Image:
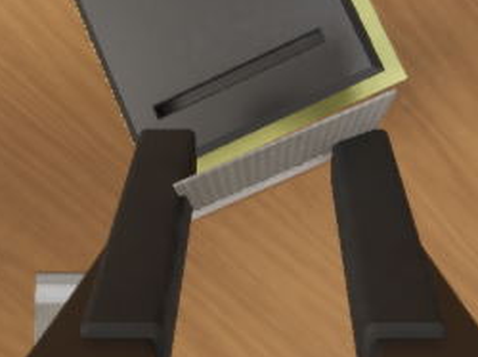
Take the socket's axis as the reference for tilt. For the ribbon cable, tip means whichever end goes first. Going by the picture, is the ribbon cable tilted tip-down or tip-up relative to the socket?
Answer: tip-down
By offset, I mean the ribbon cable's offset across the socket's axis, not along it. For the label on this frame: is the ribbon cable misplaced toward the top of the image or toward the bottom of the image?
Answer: Bottom
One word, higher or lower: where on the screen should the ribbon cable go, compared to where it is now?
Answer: higher
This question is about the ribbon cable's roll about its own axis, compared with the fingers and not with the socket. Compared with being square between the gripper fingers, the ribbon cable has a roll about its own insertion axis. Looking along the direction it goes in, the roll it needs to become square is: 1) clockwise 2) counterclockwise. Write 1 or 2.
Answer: 1
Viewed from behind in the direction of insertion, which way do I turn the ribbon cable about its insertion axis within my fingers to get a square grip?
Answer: Clockwise
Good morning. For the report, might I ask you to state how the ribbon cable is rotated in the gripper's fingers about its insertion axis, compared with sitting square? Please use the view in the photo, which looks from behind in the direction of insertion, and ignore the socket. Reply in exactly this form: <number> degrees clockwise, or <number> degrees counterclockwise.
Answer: 23 degrees counterclockwise
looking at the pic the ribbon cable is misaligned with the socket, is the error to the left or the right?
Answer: to the right
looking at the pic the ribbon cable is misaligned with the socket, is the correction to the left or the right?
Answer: to the left
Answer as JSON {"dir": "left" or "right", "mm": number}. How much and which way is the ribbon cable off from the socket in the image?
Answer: {"dir": "right", "mm": 7}
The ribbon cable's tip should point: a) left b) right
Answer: b
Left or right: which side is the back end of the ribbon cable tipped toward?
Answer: Right
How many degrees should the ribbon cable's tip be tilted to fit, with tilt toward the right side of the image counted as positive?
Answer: 8°
